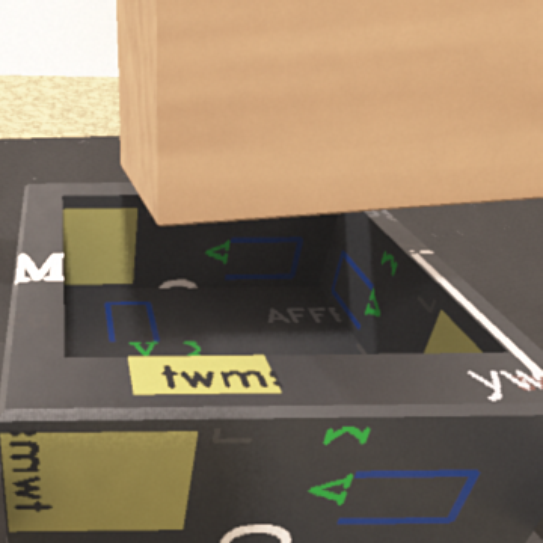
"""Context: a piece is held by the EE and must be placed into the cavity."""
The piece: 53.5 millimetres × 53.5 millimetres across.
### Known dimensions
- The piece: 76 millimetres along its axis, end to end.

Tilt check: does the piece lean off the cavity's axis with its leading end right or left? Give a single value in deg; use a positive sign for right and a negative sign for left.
7
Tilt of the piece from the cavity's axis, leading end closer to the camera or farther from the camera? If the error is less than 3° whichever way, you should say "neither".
closer
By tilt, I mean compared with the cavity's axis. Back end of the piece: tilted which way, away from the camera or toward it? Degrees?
Away from the camera, 9°
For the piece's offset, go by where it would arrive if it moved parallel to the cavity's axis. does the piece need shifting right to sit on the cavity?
no
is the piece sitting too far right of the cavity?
yes
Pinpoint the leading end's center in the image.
(300, 177)
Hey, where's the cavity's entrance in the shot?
(235, 256)
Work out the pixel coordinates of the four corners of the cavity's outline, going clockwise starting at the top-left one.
(62, 195), (343, 191), (509, 352), (64, 357)
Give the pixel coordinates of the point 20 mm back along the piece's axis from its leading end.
(312, 38)
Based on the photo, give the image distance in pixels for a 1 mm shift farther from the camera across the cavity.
2.5
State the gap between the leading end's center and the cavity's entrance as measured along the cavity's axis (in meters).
0.014 m
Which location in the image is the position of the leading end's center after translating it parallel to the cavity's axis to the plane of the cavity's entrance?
(283, 256)
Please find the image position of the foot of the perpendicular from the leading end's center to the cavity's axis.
(248, 177)
